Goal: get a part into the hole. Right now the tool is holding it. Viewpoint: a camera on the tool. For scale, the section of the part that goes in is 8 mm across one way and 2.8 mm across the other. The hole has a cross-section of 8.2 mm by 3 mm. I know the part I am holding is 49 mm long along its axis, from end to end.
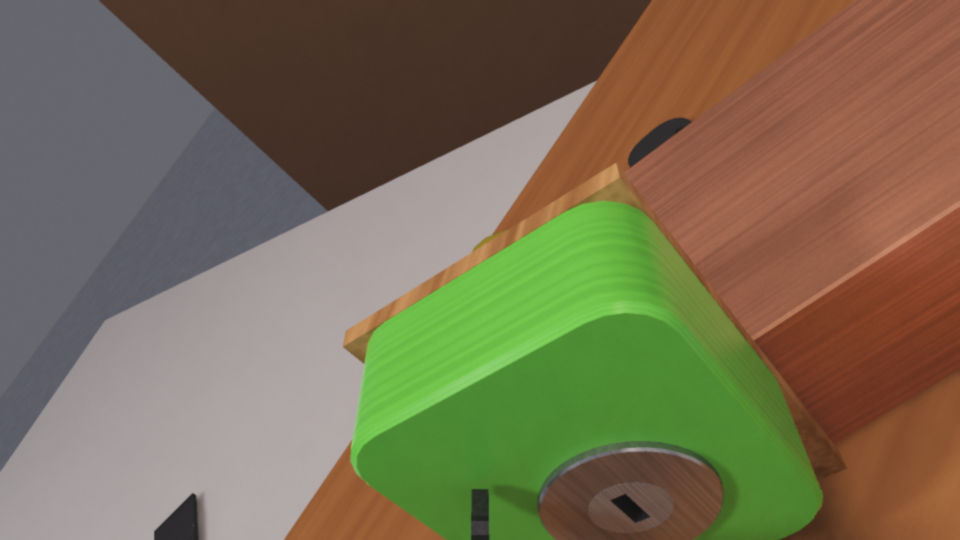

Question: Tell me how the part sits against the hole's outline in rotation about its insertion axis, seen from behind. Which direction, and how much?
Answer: Clockwise, 38 degrees
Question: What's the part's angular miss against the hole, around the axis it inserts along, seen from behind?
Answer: 38 degrees clockwise
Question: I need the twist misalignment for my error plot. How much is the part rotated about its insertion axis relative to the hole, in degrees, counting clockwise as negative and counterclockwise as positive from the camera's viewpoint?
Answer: -38°
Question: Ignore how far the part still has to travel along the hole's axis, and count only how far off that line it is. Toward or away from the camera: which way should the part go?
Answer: Away from the camera
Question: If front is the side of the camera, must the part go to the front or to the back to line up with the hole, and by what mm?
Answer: To the back, 7.1 mm.
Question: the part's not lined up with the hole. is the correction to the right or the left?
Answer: to the right
